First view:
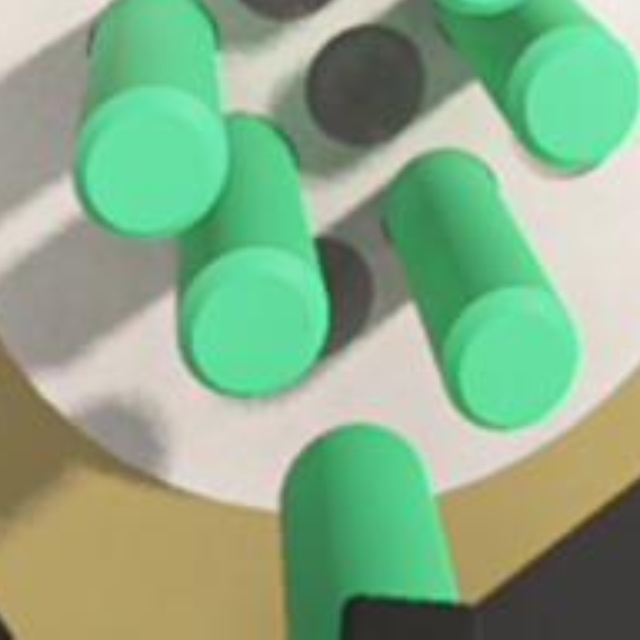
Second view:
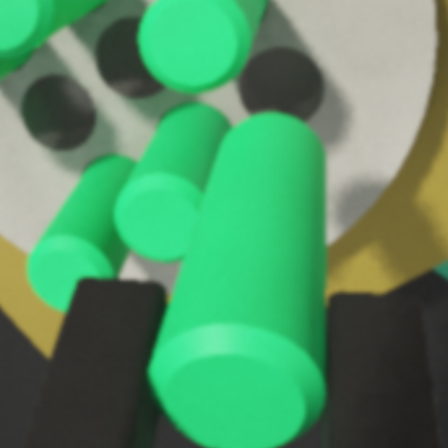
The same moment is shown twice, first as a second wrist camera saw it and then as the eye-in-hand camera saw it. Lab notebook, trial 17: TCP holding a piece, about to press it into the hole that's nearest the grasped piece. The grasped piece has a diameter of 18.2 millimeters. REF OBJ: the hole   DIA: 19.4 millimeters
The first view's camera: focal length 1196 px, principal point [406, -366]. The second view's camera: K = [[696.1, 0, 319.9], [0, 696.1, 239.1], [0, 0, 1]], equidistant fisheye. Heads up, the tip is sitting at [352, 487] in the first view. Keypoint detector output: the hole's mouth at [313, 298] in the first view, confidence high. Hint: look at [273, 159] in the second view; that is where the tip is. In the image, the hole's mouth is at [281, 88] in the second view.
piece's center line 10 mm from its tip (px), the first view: [361, 548]
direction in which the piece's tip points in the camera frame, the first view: [-0.15, 0.01, 0.99]
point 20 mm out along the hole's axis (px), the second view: [277, 118]
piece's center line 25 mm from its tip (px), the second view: [260, 236]
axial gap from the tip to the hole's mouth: 40.9 mm
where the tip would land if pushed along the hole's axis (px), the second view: [282, 89]
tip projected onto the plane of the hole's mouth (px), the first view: [312, 299]
